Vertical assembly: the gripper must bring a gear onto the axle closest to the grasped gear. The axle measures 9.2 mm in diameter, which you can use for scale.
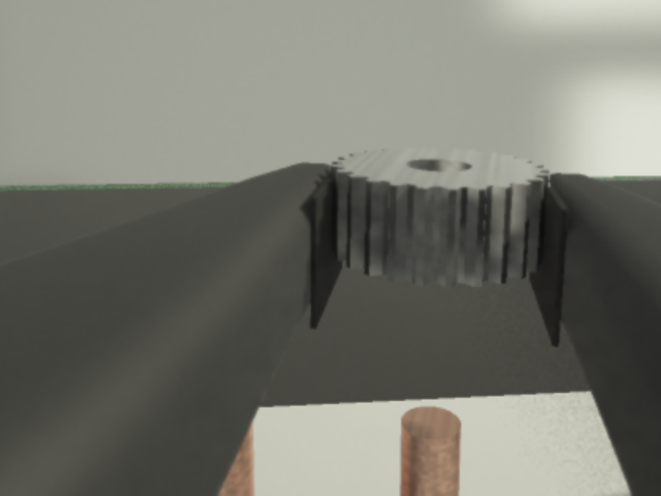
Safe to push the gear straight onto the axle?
Yes. It's lined up and straight, so push it straight on.
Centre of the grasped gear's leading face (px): (435, 249)
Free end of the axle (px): (430, 422)
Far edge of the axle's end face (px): (431, 406)
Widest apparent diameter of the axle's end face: 60 px
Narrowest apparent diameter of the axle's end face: 33 px
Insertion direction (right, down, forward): [0.00, 0.99, 0.16]
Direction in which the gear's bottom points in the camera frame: [-0.02, 0.99, 0.16]
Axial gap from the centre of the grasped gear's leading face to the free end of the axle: 27.4 mm
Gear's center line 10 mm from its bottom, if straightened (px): (437, 182)
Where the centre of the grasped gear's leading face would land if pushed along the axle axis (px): (431, 421)
